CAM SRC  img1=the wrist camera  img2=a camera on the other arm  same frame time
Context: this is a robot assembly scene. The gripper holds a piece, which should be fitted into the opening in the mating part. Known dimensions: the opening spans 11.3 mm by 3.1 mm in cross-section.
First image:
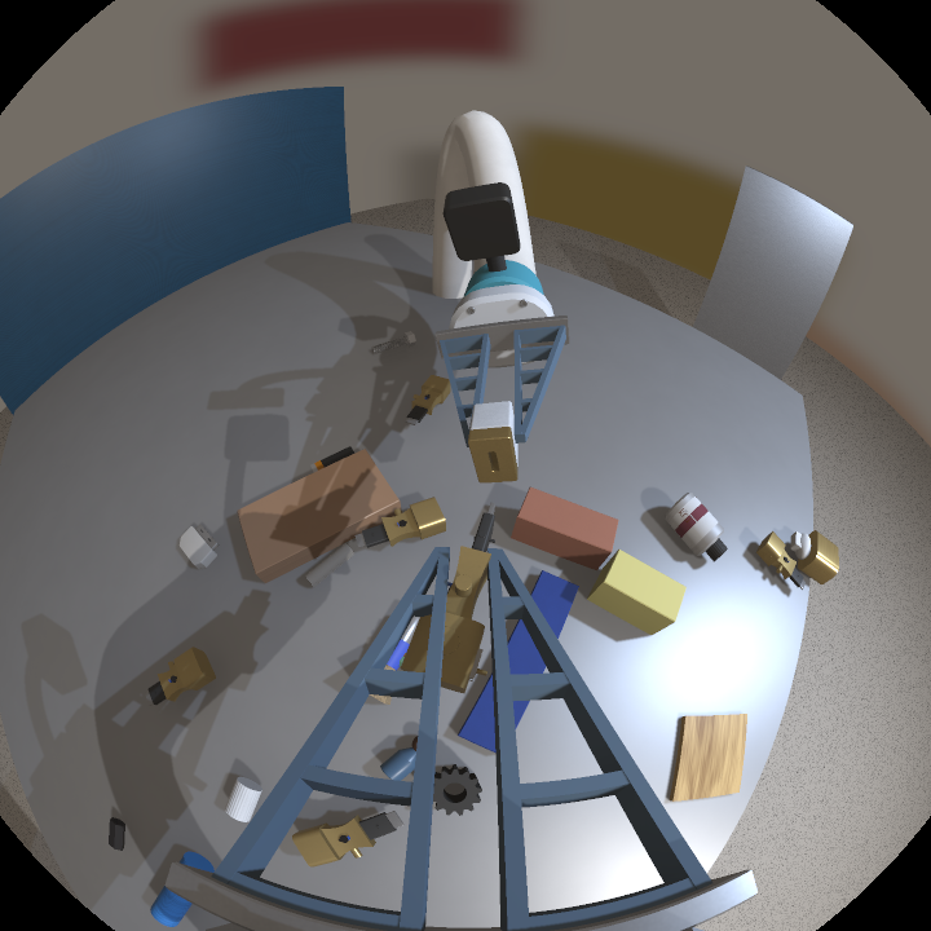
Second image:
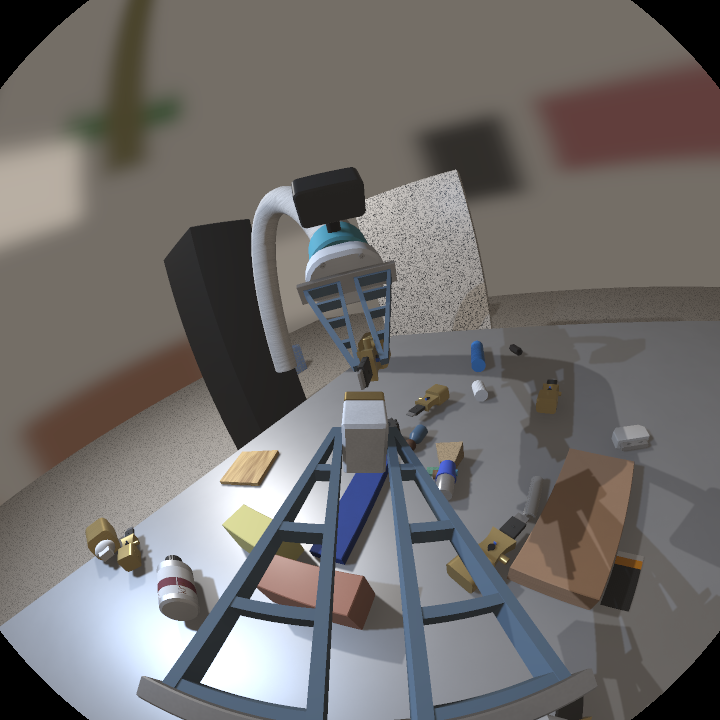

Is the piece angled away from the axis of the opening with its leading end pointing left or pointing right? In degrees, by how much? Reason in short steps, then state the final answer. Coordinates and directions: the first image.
Leading end at (492, 510)
50 mm back along its center line: (446, 647)
If it were straight, that would be at (479, 651)
The difference has a component of 33.5 px left
At about 3.56 px/mm, that's 33.5 / 3.56 = 9.4 mm
Its back end leans asin(9.4 / 50) = 11° that way, so its leading end points right
Final answer: right, 11°

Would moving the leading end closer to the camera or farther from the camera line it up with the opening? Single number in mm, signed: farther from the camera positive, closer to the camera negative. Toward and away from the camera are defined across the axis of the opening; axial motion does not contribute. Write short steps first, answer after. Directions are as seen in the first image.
The first image: leading end at (492, 510), opening at (493, 462)
The second image: leading end at (360, 381), opening at (364, 415)
Let g be the gap along the axis, d the offset away from the first image's camera, and s the offset to the right in the first image
s ≈ 0.8 mm
In the first image it looks 16.8 mm out along the axis: 0.71 g + 0.71 d = 16.8
In the second image it looks 17.8 mm out along the axis: 0.56 g - 0.81 d - 0.15 s = 17.8
Solving: g = 27.1 mm, d = -3.4 mm
Final answer: 3.4

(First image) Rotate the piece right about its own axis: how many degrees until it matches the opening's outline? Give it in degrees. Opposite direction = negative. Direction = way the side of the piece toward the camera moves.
-14

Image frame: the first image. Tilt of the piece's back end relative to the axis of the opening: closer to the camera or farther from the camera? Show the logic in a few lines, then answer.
If it were straight, the piece would be seen about 53° from end-on
It's seen about 57° from end-on
Its back end leans 57 - 53 = 4° farther from the camera, so its leading end points closer to the camera
Final answer: farther
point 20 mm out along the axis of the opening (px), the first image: (490, 500)
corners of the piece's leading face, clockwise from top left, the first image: (490, 502), (495, 503), (493, 518), (489, 517)
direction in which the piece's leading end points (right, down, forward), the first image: [0.29, -0.73, 0.62]
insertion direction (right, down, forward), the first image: [0.11, -0.71, 0.69]
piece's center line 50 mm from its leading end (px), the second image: (374, 350)
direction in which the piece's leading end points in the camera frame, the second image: [-0.20, 0.36, -0.91]
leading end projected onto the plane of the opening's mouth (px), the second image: (360, 409)
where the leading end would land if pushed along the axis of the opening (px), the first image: (496, 456)

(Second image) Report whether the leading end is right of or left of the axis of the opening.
left

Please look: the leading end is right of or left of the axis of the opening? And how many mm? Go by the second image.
left, 1.4 mm
